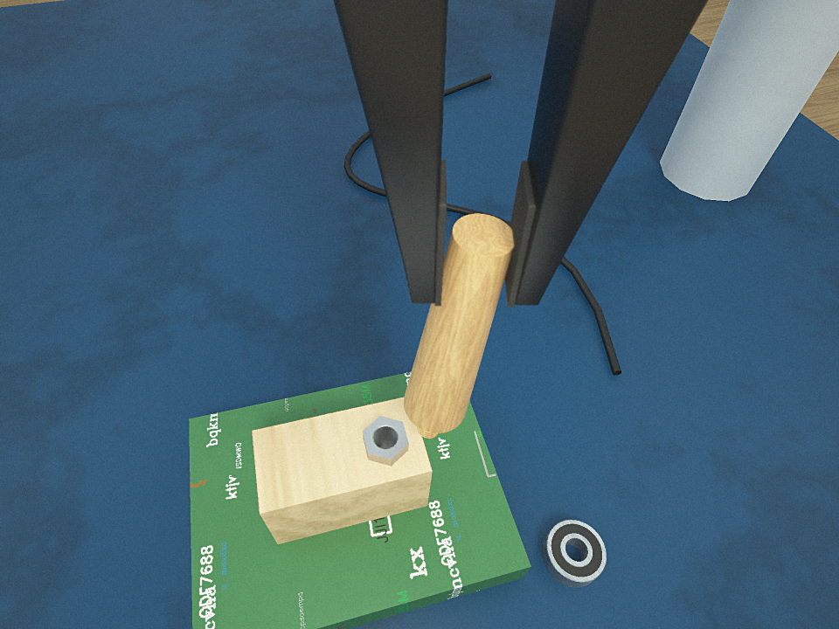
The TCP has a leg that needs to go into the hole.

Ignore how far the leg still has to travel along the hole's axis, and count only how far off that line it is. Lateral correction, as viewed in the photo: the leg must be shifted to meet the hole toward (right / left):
Left
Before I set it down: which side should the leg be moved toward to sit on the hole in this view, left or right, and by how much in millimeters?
Left, 18.1 millimeters
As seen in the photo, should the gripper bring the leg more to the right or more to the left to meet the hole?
It should bring it more to the left.
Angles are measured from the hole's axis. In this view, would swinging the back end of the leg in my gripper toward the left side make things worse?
No
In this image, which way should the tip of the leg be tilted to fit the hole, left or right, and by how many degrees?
Right, 5 degrees
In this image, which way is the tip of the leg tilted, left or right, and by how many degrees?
Left, 5 degrees
